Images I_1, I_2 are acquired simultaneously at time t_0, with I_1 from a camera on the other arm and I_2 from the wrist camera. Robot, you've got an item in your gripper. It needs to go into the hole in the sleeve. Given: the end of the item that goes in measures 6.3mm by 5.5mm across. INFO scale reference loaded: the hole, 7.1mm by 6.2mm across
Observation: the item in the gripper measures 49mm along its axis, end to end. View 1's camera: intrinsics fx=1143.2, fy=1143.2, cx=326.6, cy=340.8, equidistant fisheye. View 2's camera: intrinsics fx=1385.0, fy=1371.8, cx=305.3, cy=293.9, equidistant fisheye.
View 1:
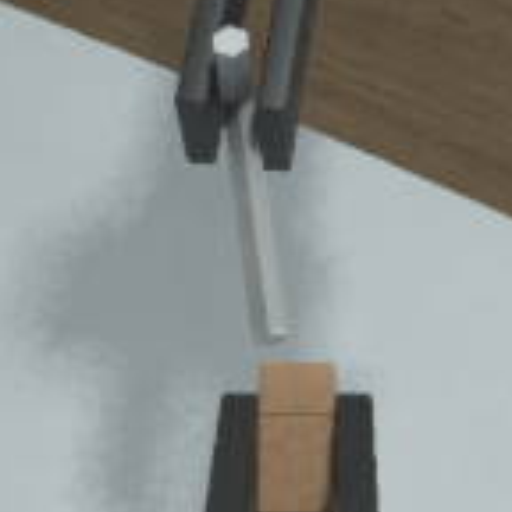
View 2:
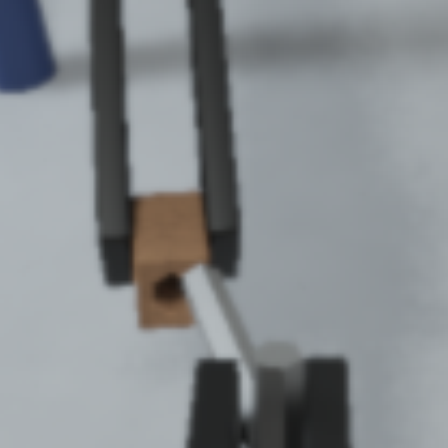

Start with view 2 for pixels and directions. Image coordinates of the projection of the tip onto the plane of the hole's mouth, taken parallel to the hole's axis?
[199, 267]

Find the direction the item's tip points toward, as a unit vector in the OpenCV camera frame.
[-0.27, -0.50, 0.83]

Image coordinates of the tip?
[201, 280]

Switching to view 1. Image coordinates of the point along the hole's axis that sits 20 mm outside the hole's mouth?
[299, 261]

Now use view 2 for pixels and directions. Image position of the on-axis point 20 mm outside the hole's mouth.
[179, 364]

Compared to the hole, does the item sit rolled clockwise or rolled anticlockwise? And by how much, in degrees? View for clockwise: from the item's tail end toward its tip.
Unclear from this view: probably between 13° clockwise and 17° anticlockwise. A closer look or another angle would help.

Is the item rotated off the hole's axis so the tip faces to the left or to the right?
left

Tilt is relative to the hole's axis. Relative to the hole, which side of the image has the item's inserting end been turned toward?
Left

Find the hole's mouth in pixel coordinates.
[173, 294]

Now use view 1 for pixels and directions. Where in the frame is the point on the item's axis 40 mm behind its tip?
[241, 127]

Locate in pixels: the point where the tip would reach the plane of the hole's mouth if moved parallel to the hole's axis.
[269, 365]

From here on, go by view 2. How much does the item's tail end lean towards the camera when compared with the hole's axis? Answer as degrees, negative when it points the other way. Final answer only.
-1

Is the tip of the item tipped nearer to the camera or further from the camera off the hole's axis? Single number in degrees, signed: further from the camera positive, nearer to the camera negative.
-1

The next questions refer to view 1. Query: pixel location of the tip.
[270, 339]

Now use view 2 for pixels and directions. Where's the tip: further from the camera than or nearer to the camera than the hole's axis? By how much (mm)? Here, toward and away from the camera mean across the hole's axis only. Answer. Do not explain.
nearer, 4.4 mm

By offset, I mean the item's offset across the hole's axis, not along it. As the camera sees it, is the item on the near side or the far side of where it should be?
the near side

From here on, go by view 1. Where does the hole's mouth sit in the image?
[298, 375]

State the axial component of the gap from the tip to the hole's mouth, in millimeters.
4.3 mm

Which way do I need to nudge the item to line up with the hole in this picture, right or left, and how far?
Right, 4.4 mm

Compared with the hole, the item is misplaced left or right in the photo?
Left
